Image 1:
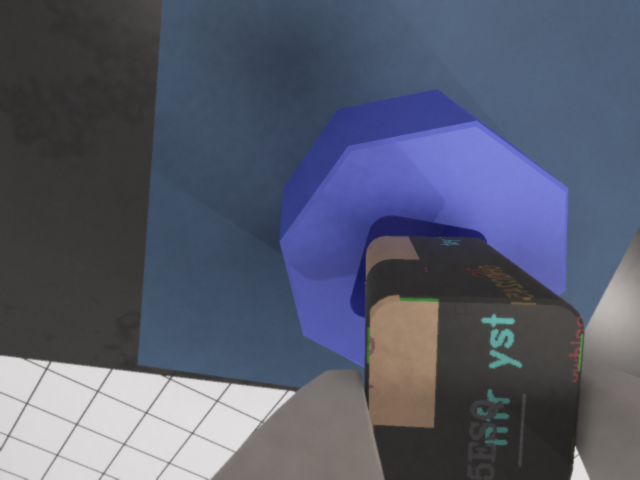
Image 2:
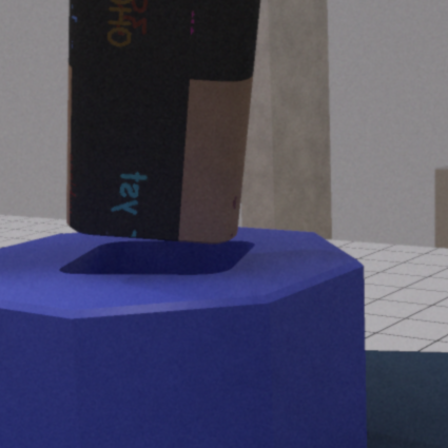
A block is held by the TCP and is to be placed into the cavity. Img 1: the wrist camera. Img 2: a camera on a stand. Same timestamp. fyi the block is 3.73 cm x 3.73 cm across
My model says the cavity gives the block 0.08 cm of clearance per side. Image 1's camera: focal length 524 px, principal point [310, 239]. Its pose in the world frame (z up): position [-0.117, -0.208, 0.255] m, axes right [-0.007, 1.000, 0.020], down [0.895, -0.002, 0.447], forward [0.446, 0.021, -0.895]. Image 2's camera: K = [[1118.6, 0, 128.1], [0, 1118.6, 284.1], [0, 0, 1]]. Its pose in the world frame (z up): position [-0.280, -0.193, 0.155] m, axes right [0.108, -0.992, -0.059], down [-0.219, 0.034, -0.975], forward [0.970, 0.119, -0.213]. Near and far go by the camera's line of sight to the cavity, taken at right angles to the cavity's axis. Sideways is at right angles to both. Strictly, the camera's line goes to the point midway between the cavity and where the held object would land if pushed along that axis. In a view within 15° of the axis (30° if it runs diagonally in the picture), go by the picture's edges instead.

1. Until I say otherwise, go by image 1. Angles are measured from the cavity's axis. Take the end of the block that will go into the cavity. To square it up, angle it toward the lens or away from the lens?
Toward the lens

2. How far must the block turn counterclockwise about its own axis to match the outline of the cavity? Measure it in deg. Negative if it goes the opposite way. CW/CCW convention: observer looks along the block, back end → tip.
-12.3
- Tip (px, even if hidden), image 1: [426, 296]
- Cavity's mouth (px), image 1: [416, 275]
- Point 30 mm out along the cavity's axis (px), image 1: [438, 330]
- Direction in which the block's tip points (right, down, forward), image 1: [0.11, -0.16, 0.98]
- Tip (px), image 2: [155, 202]
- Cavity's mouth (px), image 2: [160, 256]
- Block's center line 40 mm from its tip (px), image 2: [164, 30]
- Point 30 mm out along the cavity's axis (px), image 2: [152, 124]
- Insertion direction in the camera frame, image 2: [0.06, 0.98, 0.21]
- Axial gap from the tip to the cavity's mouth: 12 mm
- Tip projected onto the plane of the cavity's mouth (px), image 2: [158, 256]
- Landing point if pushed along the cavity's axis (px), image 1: [418, 275]

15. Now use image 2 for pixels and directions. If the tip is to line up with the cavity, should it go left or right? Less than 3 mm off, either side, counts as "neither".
neither

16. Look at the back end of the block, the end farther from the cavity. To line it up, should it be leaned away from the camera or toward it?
Away

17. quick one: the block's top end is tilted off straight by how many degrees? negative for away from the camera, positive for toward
+18.0°
